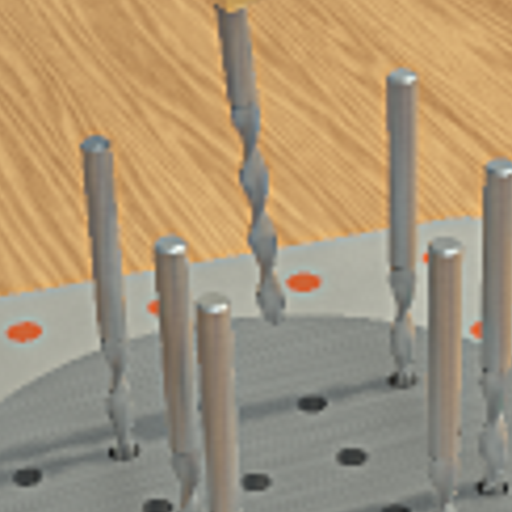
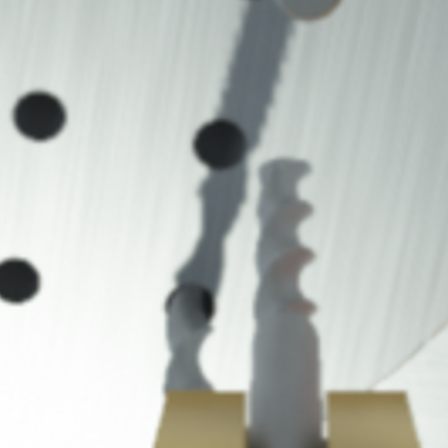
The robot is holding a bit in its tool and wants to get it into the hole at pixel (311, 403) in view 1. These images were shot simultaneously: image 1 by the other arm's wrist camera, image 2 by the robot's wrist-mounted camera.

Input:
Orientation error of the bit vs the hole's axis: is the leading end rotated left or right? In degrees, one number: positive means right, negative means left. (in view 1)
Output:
4

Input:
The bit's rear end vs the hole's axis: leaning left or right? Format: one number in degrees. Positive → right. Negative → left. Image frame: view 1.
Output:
-4

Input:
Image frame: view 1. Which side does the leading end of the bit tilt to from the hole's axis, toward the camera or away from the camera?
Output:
Away

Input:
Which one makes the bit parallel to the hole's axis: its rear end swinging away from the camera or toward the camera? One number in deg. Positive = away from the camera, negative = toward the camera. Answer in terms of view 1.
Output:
4

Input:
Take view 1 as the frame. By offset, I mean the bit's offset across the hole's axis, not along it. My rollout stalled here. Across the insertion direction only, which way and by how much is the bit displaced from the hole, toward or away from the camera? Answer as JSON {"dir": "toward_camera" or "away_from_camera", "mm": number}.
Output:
{"dir": "away_from_camera", "mm": 3}

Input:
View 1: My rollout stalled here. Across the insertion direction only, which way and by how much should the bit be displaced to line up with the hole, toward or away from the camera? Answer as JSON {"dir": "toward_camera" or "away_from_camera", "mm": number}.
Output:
{"dir": "toward_camera", "mm": 3}
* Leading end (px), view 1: [272, 319]
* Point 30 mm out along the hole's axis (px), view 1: [306, 223]
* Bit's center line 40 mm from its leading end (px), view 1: [239, 75]
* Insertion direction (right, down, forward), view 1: [0.07, 0.83, 0.55]
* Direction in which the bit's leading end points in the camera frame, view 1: [0.15, 0.78, 0.61]
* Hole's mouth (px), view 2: [219, 144]
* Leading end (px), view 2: [285, 169]
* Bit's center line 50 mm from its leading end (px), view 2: [286, 430]
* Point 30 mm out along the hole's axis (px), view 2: [220, 307]
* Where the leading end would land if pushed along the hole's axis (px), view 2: [280, 107]
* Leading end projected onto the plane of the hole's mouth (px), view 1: [275, 395]

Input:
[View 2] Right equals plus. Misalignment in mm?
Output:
5 mm

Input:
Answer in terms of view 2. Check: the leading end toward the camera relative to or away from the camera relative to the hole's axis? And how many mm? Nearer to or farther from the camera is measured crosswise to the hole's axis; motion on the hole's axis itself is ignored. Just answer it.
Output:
Toward, 3 mm

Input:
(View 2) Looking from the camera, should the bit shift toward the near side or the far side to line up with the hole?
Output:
Far side
